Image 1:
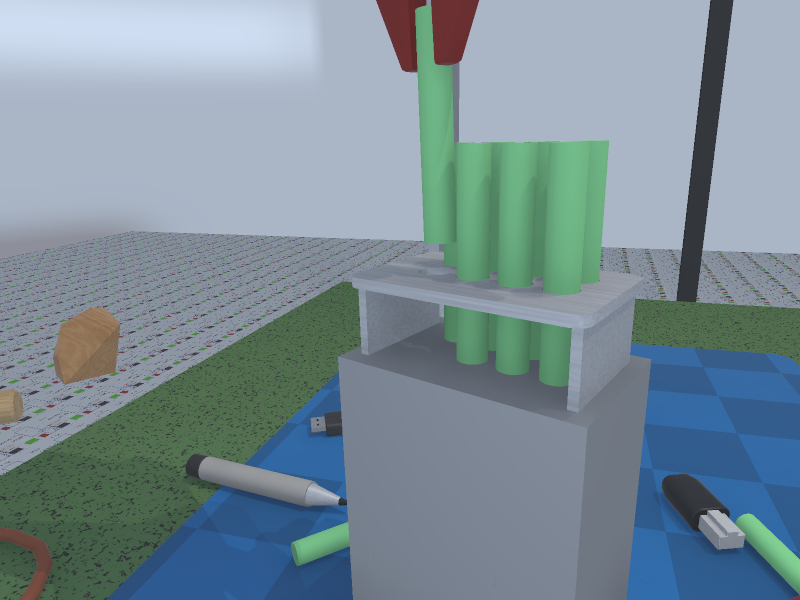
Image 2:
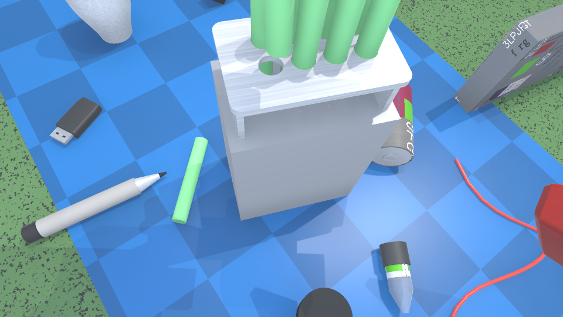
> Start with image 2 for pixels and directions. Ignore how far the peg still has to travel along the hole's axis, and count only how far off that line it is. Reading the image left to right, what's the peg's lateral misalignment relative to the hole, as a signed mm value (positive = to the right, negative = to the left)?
+2.7 mm

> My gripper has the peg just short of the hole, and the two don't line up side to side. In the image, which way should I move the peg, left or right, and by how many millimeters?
Left, 2.7 mm

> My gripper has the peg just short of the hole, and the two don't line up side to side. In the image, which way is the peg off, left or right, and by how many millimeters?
Right, 2.7 mm

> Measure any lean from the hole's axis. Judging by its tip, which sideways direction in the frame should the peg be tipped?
Left

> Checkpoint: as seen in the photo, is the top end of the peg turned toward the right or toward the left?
left
